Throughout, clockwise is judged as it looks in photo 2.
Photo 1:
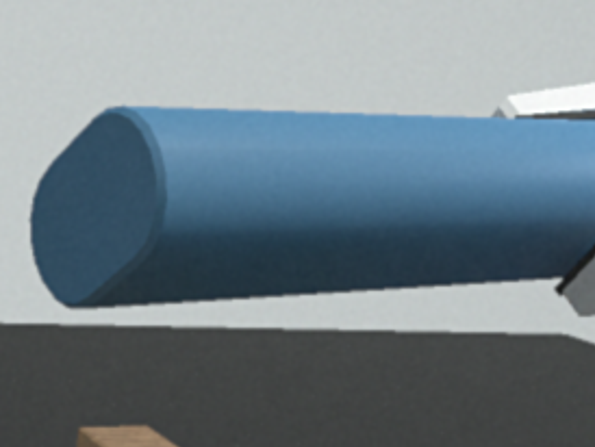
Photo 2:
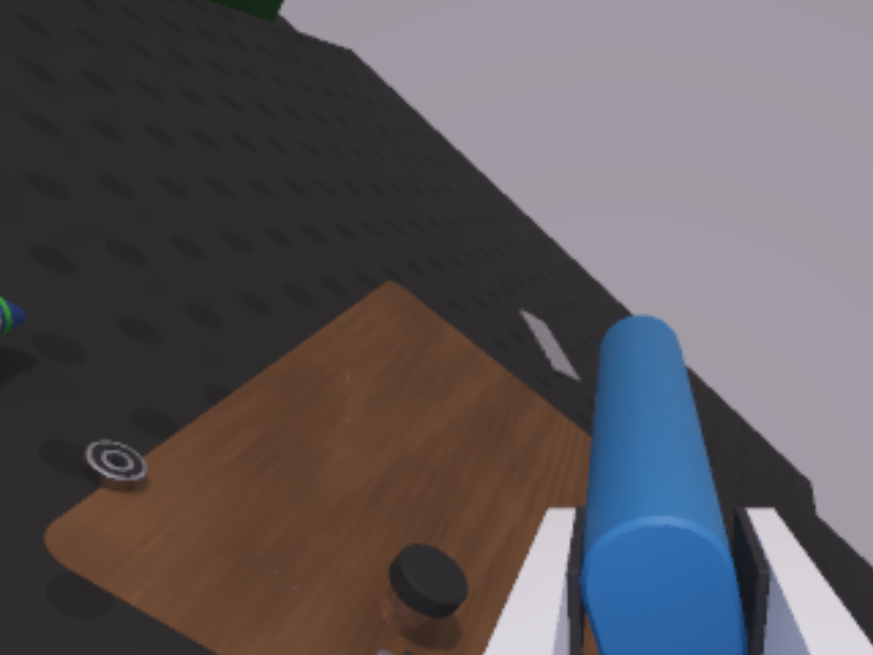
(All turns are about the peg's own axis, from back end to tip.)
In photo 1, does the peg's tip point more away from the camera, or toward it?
Toward

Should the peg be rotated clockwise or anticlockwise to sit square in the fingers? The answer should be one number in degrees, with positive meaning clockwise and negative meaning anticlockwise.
+13

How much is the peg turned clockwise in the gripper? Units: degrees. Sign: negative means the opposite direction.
-13
